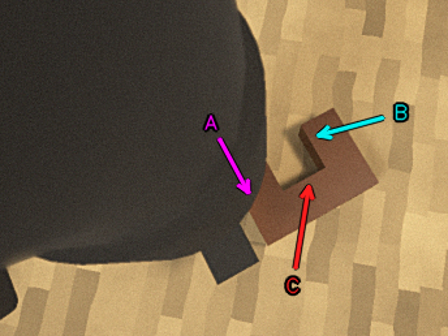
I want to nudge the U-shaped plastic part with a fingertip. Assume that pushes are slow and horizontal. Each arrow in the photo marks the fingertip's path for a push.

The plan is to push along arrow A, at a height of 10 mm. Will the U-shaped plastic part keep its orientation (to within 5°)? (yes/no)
no
